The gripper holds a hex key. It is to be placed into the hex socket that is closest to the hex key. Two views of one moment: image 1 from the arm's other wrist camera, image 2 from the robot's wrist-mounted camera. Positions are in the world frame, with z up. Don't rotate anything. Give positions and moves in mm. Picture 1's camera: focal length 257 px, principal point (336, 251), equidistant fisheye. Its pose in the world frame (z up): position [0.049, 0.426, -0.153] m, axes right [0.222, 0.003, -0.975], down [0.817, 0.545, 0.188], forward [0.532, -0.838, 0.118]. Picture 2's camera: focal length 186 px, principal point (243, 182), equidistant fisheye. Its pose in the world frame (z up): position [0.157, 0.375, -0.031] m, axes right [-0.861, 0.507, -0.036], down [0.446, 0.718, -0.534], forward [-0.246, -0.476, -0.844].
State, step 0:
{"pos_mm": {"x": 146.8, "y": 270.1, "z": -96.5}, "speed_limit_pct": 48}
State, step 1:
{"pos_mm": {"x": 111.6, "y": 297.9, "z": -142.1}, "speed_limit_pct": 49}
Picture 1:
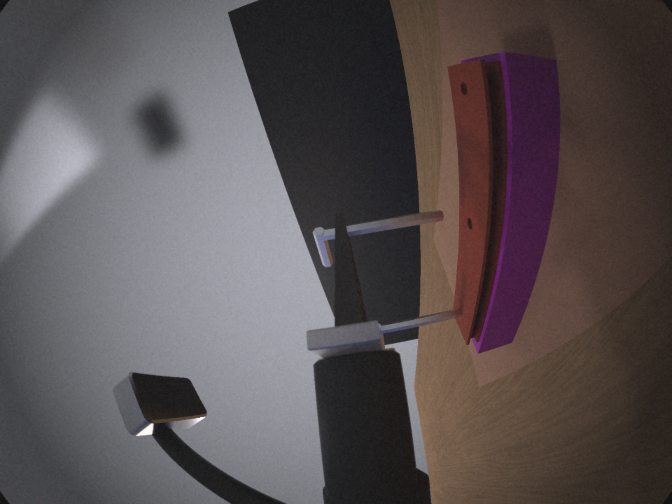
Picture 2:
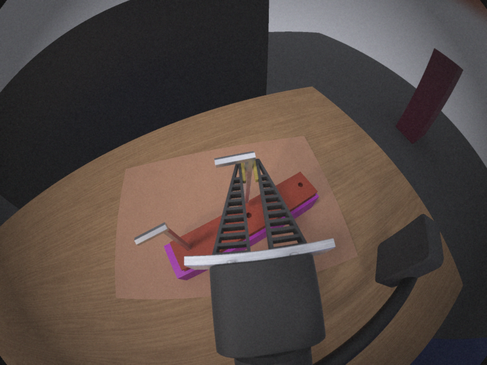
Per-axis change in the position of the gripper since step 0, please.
{"x": -35.2, "y": 27.8, "z": -45.6}
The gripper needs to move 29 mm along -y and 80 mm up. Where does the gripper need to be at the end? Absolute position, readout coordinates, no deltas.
{"x": 111.6, "y": 268.9, "z": -62.1}
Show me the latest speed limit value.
49%
